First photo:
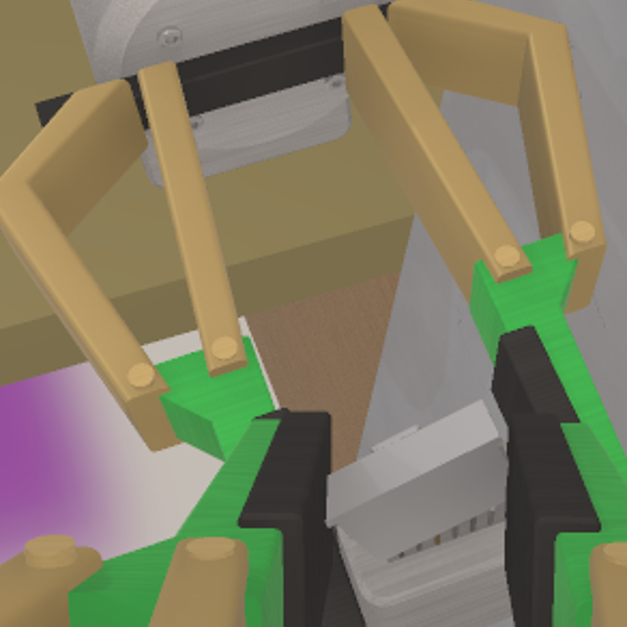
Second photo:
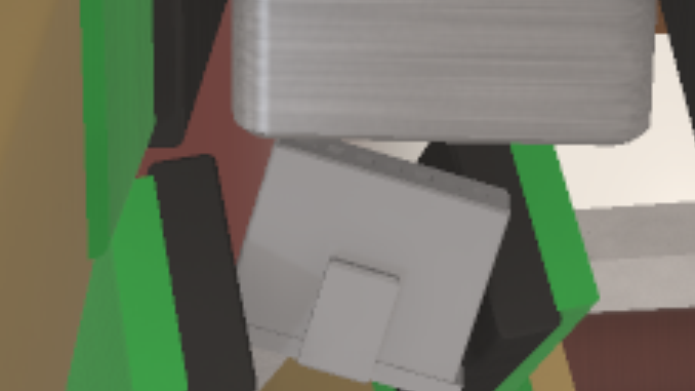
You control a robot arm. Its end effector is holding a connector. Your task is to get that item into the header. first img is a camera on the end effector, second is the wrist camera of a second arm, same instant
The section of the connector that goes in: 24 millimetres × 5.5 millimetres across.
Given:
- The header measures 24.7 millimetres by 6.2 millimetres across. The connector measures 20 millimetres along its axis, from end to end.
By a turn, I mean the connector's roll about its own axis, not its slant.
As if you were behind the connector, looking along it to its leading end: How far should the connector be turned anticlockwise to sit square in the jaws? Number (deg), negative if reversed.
-21.8
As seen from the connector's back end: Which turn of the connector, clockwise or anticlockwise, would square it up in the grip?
clockwise
